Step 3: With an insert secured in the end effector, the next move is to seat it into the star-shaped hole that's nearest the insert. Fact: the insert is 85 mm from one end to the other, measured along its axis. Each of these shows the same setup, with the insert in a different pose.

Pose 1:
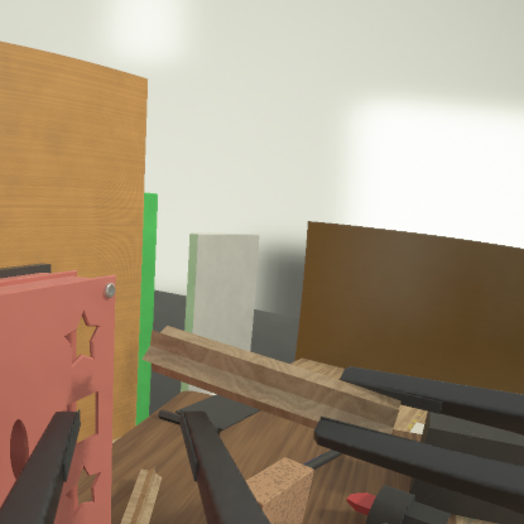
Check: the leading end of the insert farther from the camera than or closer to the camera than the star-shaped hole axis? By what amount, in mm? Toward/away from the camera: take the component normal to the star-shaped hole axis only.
farther, 5 mm

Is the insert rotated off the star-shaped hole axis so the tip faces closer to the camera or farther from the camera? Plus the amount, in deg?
closer, 2°
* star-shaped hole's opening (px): (83,340)
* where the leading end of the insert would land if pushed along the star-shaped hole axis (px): (93,333)

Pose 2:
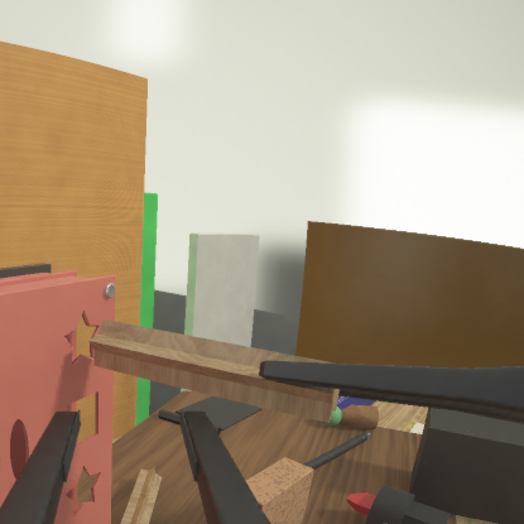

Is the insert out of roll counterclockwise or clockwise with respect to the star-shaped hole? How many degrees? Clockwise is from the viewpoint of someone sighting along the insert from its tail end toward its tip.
0°

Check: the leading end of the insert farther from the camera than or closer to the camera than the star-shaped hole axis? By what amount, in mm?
0 mm

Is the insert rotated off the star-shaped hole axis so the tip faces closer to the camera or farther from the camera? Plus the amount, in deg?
0°
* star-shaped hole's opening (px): (83,340)
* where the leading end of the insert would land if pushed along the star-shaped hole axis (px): (83,338)

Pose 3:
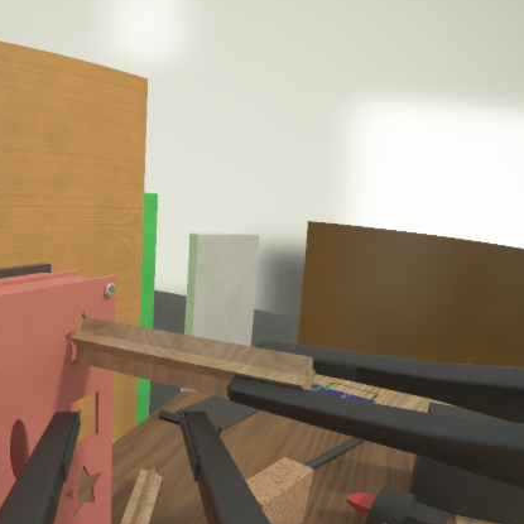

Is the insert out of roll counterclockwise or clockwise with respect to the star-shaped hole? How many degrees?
0°

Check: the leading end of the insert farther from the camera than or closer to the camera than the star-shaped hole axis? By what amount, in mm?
0 mm

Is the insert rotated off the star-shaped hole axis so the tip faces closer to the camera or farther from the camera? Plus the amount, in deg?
0°
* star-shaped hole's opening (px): (83,340)
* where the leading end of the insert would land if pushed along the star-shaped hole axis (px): (83,339)

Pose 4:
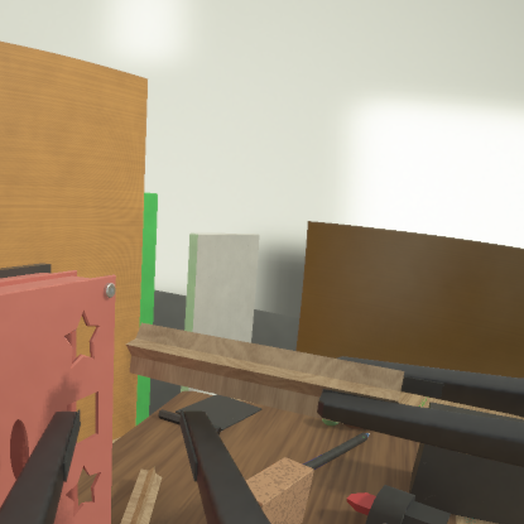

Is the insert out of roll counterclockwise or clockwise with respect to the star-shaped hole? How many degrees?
clockwise, 4°

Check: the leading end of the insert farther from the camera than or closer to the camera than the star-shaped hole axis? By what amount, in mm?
closer, 5 mm

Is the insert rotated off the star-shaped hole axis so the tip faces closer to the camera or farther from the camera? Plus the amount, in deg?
0°
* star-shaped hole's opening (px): (83,340)
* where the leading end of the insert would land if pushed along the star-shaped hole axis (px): (76,335)
